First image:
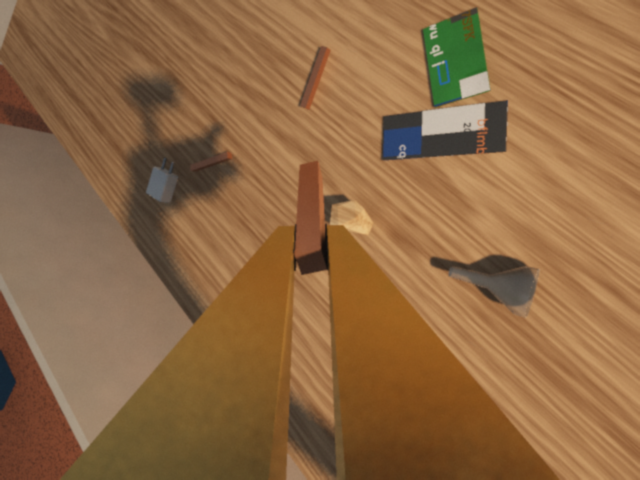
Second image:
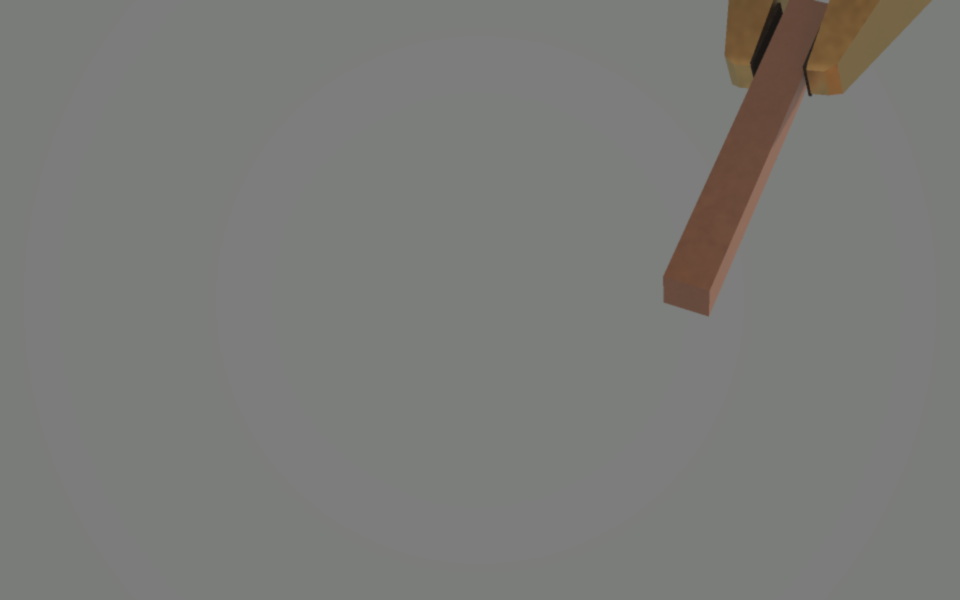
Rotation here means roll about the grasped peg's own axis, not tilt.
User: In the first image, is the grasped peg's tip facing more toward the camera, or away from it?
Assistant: away

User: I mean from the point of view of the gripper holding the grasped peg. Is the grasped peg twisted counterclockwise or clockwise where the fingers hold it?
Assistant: counterclockwise

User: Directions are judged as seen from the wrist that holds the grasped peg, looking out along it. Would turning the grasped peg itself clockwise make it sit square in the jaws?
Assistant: yes

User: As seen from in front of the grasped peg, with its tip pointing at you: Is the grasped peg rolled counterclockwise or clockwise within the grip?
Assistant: clockwise
